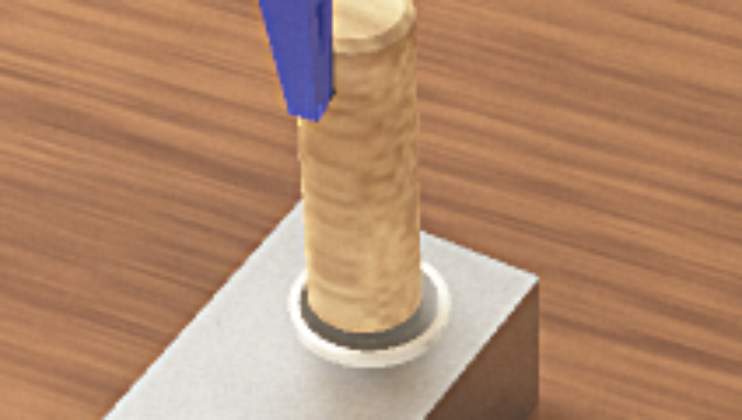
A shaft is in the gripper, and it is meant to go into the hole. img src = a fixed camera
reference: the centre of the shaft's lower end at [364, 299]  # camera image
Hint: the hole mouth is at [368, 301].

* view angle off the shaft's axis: 45.8°
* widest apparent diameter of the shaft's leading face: 95 px
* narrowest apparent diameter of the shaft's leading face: 65 px
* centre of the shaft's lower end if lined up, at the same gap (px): [368, 290]
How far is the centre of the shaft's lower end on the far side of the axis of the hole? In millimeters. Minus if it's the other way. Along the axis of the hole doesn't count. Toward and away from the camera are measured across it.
-1.9
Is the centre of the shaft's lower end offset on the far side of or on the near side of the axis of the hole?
near side
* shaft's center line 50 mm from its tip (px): [355, 54]
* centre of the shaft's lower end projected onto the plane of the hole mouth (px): [365, 310]
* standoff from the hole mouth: 2.4 mm
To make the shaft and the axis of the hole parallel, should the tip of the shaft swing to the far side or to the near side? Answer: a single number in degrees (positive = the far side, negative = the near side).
-0.1
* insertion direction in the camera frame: [0.12, 0.77, 0.63]
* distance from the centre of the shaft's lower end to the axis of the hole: 2.0 mm
